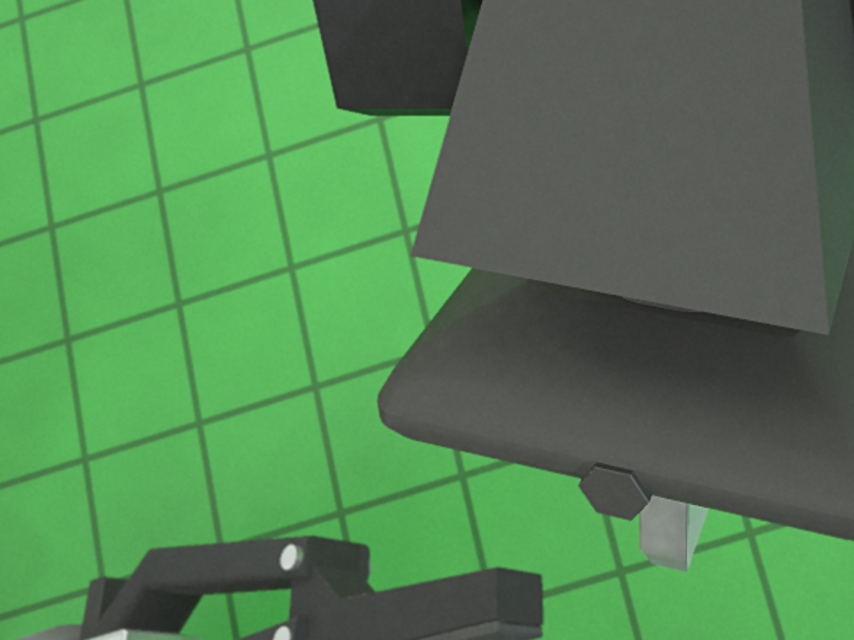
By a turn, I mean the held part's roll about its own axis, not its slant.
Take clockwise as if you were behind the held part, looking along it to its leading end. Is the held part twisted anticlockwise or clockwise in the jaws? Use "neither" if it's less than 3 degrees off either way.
clockwise
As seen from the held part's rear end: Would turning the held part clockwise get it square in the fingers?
no
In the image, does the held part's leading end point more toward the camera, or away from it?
away
